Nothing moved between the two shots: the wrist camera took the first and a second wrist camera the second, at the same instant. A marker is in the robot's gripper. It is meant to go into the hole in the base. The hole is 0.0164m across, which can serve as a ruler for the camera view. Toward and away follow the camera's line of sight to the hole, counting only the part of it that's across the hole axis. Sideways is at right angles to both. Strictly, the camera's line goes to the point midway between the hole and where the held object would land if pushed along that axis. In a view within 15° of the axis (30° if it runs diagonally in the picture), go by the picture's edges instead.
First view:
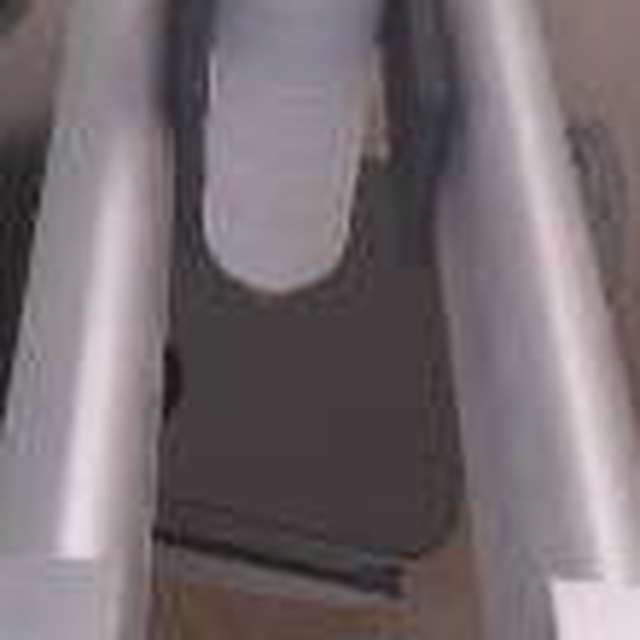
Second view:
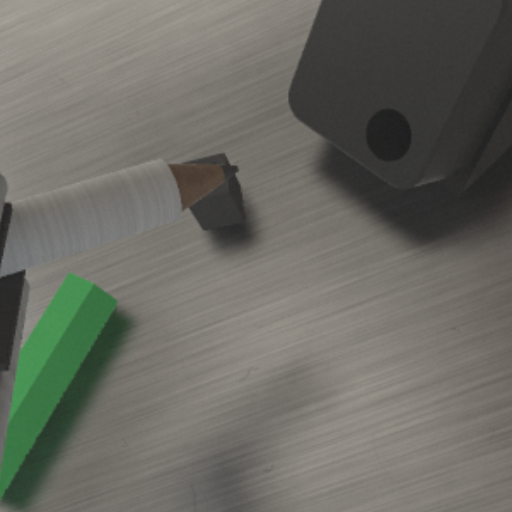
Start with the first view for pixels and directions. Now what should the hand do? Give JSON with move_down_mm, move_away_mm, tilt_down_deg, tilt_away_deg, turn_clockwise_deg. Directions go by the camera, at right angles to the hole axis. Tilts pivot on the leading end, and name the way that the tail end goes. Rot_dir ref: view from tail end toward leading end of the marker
{"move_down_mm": -0.6, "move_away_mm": 0.9, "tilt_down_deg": 21, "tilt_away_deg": 5, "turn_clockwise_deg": 0}
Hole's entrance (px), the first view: [130, 375]
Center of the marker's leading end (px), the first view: [267, 302]
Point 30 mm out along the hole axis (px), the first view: [185, 343]
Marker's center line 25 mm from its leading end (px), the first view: [278, 196]
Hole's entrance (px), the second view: [388, 135]
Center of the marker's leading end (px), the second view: [237, 168]
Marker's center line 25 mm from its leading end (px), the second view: [146, 196]
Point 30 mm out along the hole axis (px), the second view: [326, 147]
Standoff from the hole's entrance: 66.8 mm
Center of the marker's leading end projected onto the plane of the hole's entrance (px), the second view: [390, 137]
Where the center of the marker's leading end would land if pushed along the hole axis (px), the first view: [126, 382]
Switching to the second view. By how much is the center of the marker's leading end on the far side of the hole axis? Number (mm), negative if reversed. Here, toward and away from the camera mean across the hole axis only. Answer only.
-0.7
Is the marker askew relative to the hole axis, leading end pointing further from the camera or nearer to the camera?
Nearer
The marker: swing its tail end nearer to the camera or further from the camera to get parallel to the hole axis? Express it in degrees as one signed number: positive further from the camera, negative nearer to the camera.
-21
